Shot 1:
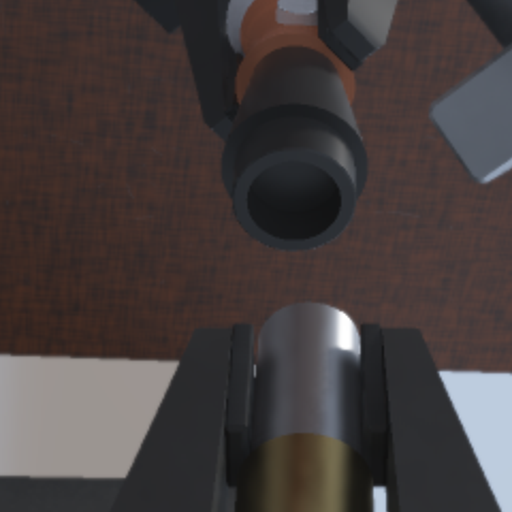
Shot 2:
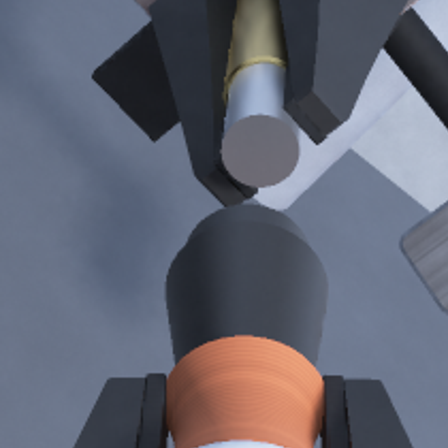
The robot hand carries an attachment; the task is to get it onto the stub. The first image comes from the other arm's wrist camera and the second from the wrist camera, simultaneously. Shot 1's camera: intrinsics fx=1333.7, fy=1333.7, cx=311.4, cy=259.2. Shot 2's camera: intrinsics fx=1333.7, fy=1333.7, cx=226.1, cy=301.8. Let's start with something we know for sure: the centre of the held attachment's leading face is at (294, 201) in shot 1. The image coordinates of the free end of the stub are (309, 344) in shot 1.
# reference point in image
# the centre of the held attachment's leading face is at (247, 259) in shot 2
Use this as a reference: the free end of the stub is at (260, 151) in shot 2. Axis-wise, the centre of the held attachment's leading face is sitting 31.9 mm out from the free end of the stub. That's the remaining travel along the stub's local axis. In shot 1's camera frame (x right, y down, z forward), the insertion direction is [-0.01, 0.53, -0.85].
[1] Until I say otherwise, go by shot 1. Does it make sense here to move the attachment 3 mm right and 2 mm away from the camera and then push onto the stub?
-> No. Swing the attachment's rear end 3° away from the camera, pivoting on its leading end. Then make that move, and push it straight on.
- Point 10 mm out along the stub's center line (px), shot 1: (310, 298)
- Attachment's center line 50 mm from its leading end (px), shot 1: (295, 41)
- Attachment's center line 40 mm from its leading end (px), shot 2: (243, 439)
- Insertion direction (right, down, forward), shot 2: [0.05, -0.48, 0.88]
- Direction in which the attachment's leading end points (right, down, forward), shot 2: [0.02, -0.53, 0.85]
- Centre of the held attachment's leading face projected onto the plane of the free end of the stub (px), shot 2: (254, 168)
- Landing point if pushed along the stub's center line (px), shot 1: (287, 333)
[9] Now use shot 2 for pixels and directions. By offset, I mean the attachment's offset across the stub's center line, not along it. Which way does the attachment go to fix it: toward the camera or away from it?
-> Toward the camera, 3 mm.
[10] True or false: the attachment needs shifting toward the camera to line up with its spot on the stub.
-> True
